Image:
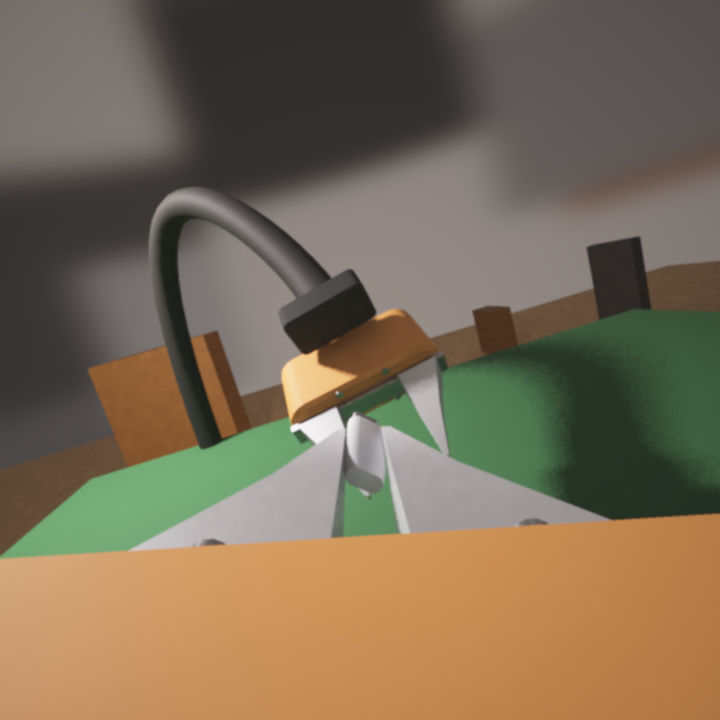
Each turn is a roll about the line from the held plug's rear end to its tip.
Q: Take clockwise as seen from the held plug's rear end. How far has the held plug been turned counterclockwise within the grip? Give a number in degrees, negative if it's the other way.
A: -28
